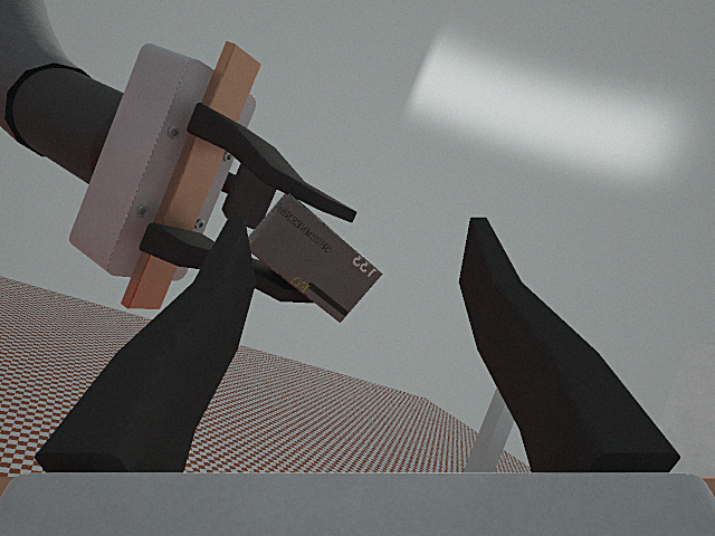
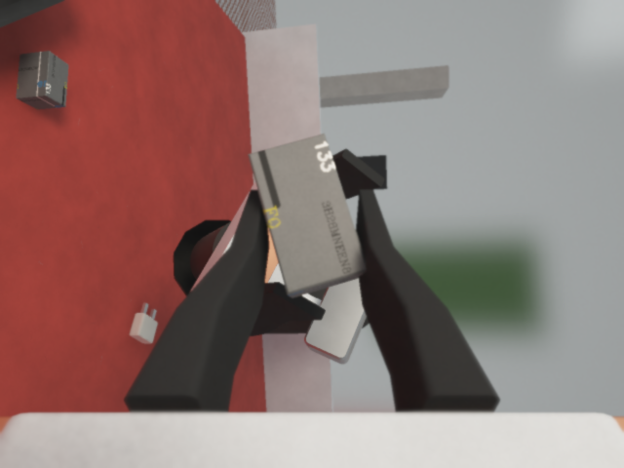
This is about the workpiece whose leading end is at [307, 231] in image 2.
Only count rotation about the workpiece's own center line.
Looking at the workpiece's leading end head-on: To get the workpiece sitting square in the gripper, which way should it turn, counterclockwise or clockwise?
counterclockwise

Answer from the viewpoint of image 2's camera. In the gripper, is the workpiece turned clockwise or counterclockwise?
counterclockwise

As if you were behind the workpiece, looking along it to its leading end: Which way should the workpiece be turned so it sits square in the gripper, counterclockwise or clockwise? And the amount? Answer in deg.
clockwise, 16°

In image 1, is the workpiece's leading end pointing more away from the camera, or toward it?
toward

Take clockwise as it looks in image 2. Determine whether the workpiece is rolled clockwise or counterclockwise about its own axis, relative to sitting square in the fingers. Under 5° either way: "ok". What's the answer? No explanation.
counterclockwise
